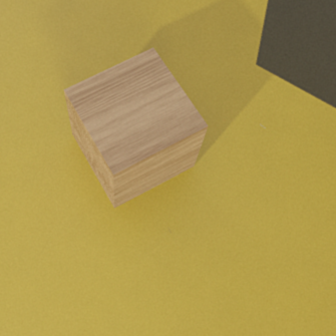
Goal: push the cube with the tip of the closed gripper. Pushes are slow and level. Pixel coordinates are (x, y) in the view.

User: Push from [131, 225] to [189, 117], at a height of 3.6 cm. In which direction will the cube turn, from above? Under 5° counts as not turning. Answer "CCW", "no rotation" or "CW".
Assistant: CCW
